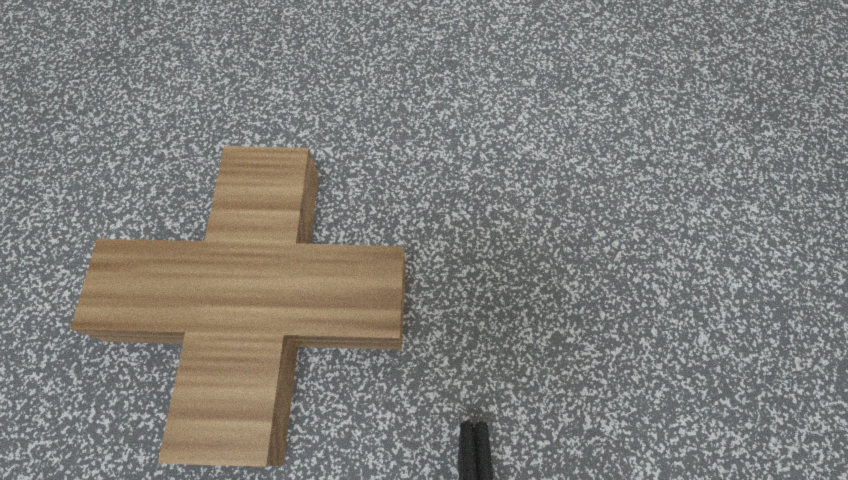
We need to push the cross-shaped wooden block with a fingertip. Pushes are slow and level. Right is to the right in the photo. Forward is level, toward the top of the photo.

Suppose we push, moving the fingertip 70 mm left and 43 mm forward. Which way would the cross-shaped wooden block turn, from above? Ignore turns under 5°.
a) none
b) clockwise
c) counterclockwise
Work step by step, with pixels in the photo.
The push goes from (472, 438) to (235, 286).
In the photo, it goes mostly left.
The center of mass is at (251, 295).
The push's line passes through the center of mass.
Pushing left, through the center of mass, slides it with almost no turn.
Answer: a

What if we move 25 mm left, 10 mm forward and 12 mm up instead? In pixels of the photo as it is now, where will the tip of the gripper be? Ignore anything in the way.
(377, 395)
